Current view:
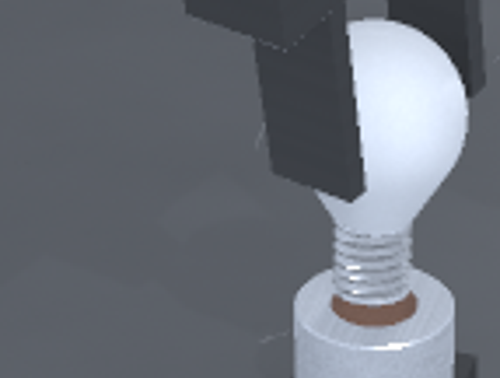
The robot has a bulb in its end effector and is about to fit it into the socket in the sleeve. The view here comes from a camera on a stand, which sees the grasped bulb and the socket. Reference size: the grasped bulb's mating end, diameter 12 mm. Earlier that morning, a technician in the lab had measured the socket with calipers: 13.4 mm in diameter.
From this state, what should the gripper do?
Tilt the bulb's back end 8.4° towards the camera, pivoting on its leading end. Shift the bulb 0.5 mm right. Then push it straight in.
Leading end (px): [371, 291]
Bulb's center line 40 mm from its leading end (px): [377, 33]
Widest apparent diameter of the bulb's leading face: 75 px
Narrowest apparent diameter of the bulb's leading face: 30 px
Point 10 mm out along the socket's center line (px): [374, 246]
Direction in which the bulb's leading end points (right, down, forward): [-0.05, 0.83, 0.55]
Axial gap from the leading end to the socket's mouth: 1.9 mm
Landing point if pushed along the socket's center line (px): [371, 301]
